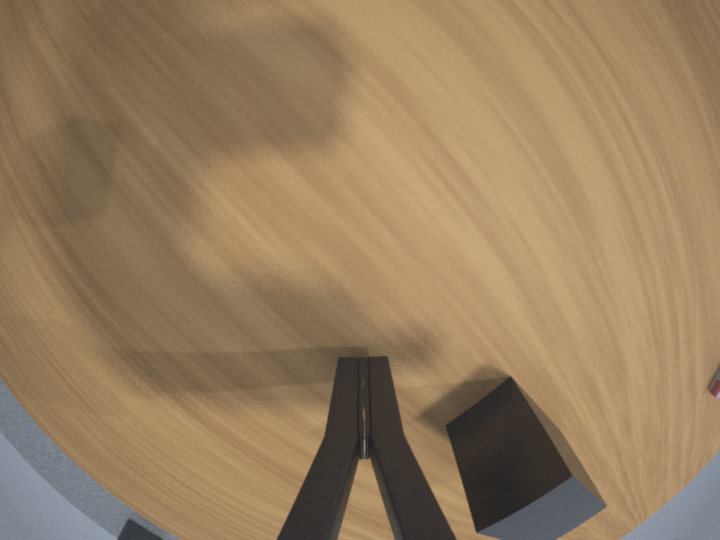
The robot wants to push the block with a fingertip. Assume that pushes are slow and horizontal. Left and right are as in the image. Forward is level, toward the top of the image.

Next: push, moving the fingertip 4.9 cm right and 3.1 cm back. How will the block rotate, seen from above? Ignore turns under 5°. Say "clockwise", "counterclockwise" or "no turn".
no turn

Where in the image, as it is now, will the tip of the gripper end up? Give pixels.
(484, 424)

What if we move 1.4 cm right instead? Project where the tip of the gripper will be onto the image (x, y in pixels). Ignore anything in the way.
(406, 370)
